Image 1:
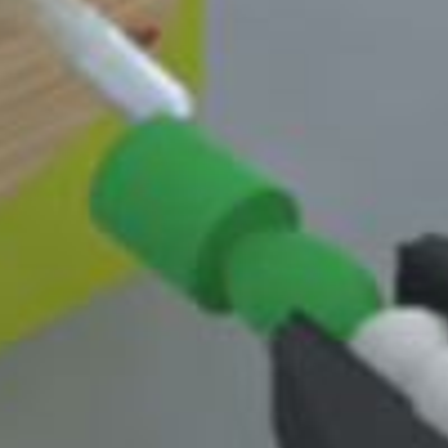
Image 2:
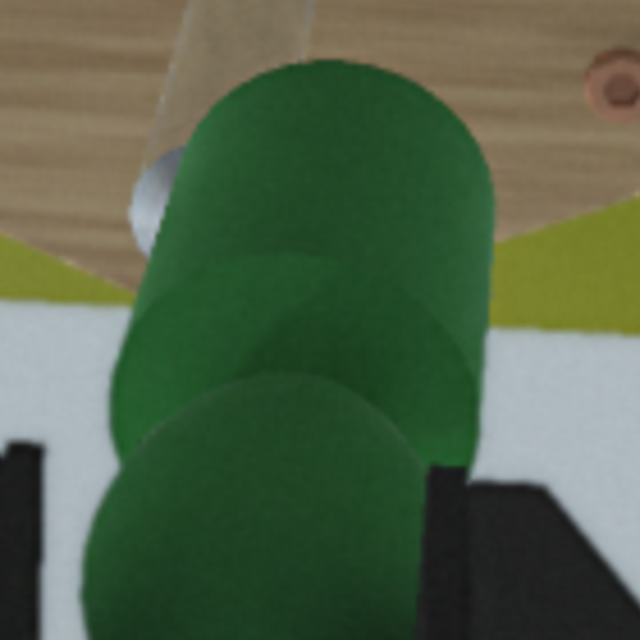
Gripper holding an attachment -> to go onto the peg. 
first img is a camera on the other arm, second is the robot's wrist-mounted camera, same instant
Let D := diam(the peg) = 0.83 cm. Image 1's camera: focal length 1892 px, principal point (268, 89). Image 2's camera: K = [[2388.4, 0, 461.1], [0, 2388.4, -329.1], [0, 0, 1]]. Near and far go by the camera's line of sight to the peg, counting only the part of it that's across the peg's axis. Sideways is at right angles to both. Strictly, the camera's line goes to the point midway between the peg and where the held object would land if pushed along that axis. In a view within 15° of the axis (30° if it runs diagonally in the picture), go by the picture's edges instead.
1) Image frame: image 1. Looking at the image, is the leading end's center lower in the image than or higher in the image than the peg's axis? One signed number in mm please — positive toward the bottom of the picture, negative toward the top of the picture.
7
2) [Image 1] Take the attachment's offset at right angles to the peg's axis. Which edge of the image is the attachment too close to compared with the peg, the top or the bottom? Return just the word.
bottom
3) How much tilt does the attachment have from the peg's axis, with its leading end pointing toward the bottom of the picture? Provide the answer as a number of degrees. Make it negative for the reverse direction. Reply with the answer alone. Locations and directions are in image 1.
6
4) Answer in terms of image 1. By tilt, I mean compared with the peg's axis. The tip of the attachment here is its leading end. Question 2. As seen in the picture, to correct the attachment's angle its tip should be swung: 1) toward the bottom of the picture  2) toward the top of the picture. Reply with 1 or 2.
2
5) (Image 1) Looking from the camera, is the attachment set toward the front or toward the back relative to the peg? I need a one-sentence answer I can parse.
It is set toward the front.
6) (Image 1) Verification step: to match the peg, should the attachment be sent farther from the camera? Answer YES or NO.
YES
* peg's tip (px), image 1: (180, 131)
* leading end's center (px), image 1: (141, 173)
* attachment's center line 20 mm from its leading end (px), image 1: (252, 256)
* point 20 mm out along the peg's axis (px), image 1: (285, 227)
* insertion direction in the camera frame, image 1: [-0.63, -0.55, 0.55]
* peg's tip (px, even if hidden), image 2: (205, 229)
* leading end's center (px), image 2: (335, 203)
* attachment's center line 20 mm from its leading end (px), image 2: (291, 432)
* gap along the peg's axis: 1 mm
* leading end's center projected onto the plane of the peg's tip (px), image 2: (336, 195)
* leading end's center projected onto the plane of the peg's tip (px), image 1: (136, 168)
